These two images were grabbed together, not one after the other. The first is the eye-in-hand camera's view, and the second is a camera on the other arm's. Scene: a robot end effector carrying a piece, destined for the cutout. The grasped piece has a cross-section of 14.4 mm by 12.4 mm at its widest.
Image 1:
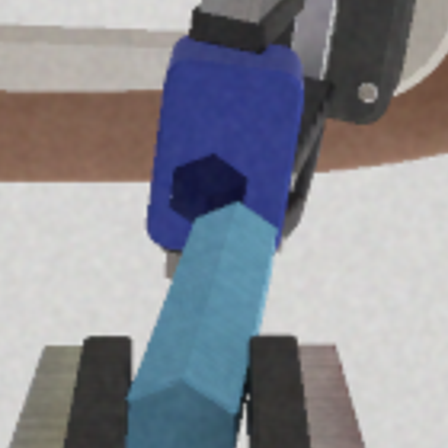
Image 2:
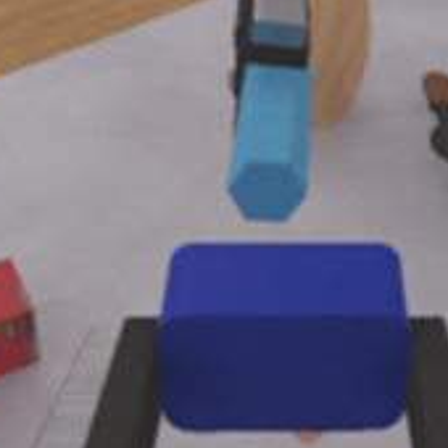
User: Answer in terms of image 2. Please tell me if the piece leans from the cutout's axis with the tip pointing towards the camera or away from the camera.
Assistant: towards
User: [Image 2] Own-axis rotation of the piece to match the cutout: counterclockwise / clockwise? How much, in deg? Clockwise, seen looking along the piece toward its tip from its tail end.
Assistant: 3 deg clockwise
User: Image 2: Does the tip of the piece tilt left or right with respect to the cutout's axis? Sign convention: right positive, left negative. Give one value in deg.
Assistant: -2
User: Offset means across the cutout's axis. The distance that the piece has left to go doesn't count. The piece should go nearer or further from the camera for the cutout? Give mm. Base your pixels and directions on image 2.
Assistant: Further, 5.0 mm.
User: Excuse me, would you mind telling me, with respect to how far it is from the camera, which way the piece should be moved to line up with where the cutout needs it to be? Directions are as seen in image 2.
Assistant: Farther from the camera
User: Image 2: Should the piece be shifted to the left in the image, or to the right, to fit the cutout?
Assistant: It should be shifted to the left.
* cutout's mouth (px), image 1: (208, 192)
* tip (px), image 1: (234, 244)
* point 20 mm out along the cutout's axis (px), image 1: (201, 244)
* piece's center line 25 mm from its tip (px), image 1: (212, 320)
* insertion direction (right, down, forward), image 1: [-0.01, -0.30, 0.95]
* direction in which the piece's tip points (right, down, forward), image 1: [0.07, -0.26, 0.96]
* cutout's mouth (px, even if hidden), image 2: (249, 305)
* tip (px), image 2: (266, 192)
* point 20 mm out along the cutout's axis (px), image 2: (255, 223)
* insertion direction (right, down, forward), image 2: [0.03, 0.52, -0.86]
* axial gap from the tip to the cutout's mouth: 22.3 mm
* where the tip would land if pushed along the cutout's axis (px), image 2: (262, 282)
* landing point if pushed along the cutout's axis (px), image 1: (238, 186)
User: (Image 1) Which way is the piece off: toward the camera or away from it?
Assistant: Toward the camera, 1.7 mm.
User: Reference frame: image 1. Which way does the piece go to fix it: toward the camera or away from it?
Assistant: Away from the camera, 1.7 mm.
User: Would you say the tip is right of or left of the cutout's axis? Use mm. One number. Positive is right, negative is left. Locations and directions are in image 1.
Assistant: 5.0
